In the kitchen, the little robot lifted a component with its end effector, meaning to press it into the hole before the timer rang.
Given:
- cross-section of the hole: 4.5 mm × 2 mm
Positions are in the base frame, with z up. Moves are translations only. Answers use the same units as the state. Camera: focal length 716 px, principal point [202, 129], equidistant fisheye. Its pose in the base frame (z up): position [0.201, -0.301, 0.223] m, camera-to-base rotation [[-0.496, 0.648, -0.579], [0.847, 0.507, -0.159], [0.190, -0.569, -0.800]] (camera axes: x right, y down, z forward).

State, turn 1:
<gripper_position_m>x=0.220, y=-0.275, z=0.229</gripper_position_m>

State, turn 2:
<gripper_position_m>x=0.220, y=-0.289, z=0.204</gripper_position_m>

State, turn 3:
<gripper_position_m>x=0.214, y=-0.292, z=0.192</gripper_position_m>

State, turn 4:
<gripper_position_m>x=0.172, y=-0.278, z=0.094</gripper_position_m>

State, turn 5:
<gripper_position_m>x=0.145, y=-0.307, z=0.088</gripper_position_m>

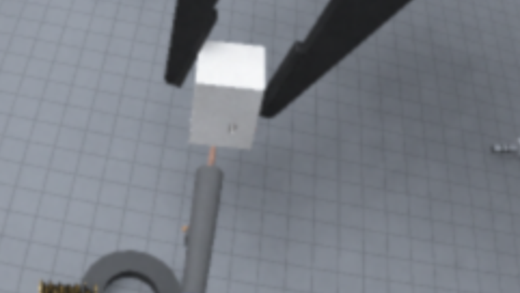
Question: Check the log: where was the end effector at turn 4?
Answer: x=0.172, y=-0.278, z=0.094
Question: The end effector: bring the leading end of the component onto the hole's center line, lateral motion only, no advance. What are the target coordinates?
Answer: x=0.143, y=-0.302, z=0.081
